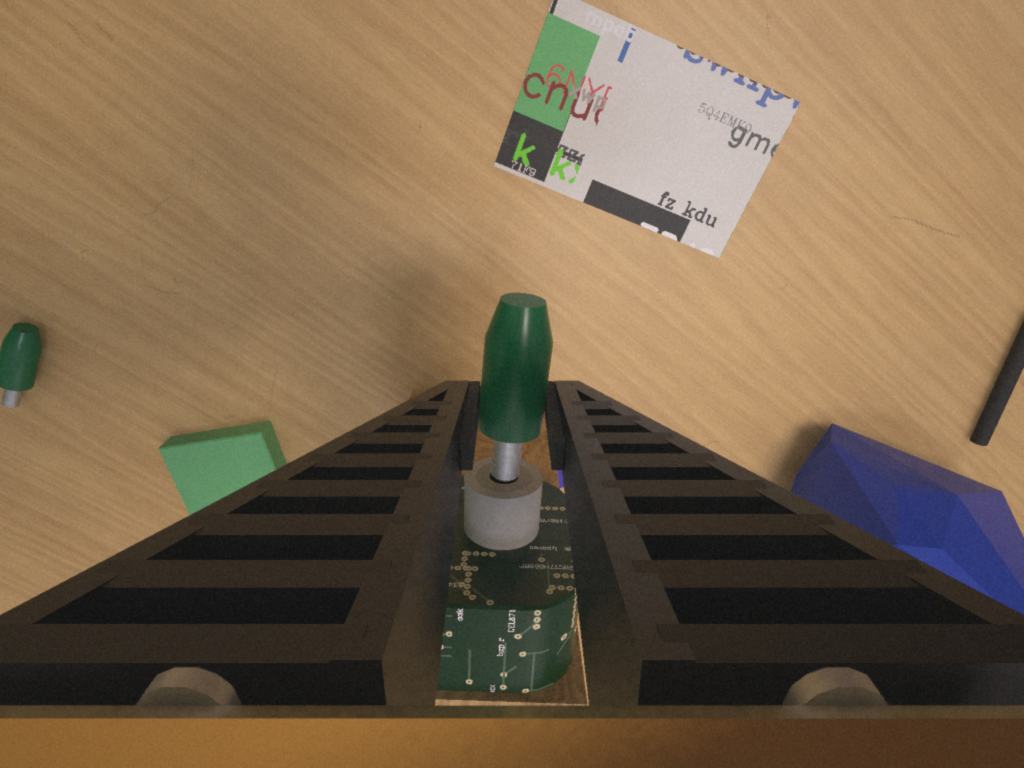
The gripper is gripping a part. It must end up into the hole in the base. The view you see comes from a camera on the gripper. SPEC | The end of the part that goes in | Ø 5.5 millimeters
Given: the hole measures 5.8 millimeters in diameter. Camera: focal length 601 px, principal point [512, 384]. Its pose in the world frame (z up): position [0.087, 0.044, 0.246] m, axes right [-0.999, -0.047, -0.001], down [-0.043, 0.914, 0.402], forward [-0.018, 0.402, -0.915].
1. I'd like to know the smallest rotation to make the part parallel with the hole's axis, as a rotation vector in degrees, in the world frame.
[2, 0, 3]
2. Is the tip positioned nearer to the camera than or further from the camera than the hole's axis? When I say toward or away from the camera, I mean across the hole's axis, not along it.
nearer
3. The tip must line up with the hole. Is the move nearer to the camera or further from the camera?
further
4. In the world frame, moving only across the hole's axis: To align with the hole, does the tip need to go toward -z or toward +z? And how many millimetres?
-z, 3.7 mm
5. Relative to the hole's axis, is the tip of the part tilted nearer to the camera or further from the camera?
further
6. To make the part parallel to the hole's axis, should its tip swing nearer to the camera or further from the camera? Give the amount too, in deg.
nearer, 2°
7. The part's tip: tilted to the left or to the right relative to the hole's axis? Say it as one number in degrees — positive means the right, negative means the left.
-3
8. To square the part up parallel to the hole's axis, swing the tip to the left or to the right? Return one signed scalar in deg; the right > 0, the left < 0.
3
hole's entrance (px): [503, 476]
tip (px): [504, 475]
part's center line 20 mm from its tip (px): [514, 382]
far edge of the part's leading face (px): [504, 470]
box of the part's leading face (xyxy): [494, 469, 514, 481]
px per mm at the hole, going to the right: 5.0
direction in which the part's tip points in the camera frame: [-0.09, 0.89, 0.44]
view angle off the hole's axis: 58°
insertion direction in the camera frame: [-0.05, 0.91, 0.40]
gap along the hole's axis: 2.5 mm
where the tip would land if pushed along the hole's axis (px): [503, 486]
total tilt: 4°
